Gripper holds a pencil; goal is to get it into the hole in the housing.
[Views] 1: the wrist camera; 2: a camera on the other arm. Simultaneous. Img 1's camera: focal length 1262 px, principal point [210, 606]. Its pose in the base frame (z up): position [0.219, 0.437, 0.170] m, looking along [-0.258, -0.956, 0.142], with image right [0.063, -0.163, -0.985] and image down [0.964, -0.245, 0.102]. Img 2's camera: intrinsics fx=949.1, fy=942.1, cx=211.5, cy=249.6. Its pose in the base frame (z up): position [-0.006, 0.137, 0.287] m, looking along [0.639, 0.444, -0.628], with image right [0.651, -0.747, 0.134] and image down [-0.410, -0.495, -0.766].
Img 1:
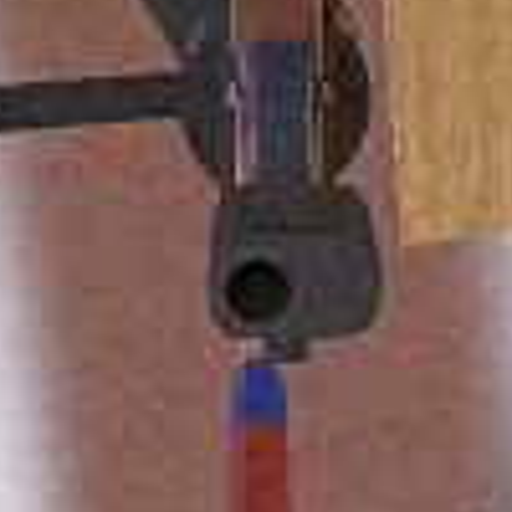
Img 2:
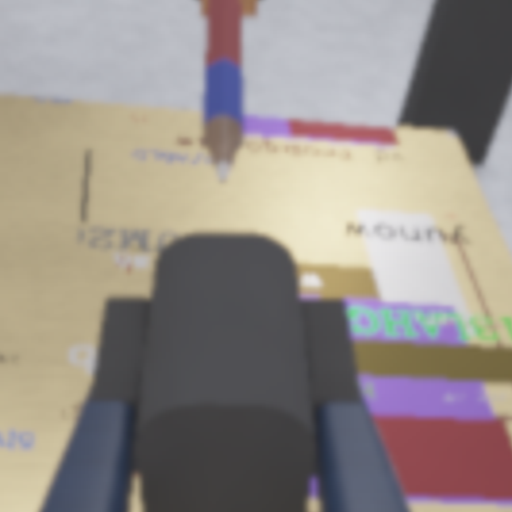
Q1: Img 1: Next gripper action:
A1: It's lined up and straight, so push it straight in.
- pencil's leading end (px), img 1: [258, 342]
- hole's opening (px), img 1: [258, 291]
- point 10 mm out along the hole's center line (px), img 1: [258, 310]
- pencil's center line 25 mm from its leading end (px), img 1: [258, 400]
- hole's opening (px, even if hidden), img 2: [227, 281]
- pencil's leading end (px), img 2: [222, 181]
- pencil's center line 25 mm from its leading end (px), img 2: [223, 113]
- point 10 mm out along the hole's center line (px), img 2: [227, 243]
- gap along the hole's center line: 28 mm
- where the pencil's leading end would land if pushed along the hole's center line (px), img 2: [221, 281]
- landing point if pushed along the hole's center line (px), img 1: [258, 287]
